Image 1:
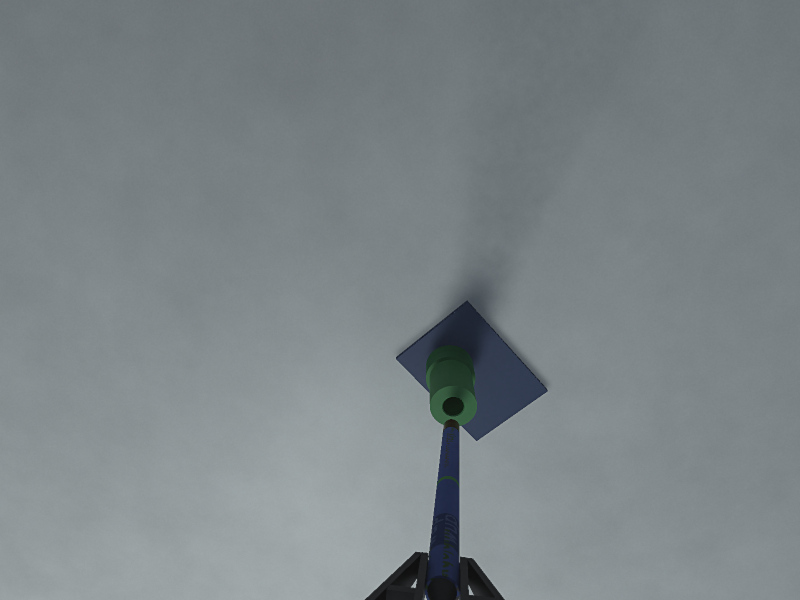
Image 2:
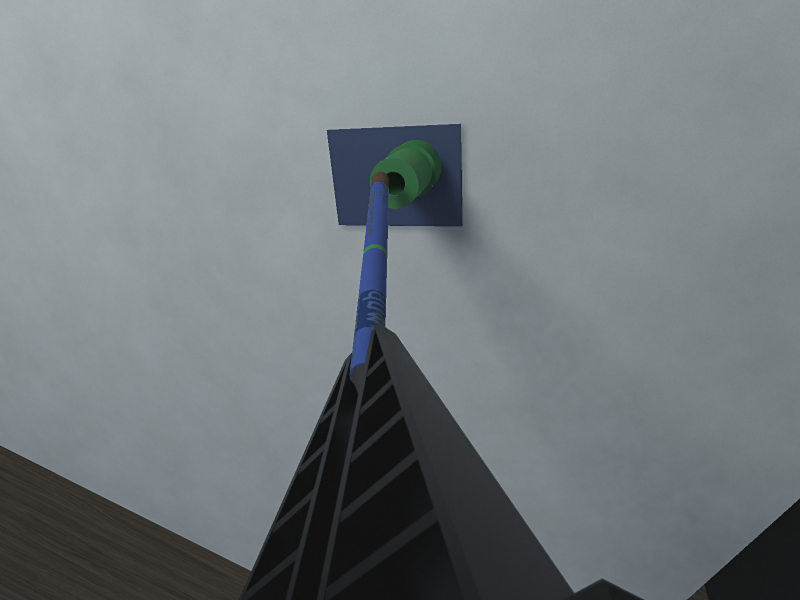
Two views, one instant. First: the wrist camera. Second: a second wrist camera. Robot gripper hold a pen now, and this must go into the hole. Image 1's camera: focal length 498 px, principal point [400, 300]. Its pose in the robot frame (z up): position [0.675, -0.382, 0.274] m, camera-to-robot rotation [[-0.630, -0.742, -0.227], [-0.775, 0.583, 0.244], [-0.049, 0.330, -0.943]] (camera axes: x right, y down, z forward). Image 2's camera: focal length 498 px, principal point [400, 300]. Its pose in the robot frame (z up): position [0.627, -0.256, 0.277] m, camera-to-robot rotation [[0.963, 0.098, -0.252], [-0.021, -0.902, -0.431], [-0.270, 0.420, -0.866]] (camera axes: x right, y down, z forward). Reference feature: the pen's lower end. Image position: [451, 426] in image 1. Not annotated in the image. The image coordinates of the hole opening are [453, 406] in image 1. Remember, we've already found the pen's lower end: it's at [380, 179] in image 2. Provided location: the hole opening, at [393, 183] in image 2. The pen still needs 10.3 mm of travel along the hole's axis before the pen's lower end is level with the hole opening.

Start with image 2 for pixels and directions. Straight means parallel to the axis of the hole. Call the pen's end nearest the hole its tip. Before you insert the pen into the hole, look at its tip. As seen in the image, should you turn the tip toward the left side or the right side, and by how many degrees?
The right side, 16 degrees
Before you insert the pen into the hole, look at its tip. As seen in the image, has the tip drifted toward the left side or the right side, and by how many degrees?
The left side, 16 degrees
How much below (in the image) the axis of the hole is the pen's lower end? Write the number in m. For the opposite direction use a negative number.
-0.0041
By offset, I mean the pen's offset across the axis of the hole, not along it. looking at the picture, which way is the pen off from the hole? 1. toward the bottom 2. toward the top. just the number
2
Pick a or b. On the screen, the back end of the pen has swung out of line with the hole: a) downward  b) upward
a
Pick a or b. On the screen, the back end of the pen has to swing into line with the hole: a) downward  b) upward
b
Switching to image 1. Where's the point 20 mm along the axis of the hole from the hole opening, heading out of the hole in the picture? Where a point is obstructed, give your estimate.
[455, 429]
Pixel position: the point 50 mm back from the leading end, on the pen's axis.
[449, 462]
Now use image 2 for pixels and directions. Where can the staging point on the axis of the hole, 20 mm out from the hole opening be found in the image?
[381, 193]
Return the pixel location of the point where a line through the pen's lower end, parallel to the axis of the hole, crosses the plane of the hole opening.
[387, 174]
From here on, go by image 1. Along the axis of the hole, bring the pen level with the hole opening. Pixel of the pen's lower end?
[450, 415]
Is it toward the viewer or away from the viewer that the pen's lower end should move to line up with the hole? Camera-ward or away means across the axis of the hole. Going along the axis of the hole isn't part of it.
toward
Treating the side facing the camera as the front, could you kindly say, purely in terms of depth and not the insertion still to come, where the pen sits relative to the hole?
Behind it
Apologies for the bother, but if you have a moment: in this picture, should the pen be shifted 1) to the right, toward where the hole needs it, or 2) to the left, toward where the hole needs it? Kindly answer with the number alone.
1
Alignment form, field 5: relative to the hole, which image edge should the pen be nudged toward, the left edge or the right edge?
Right edge
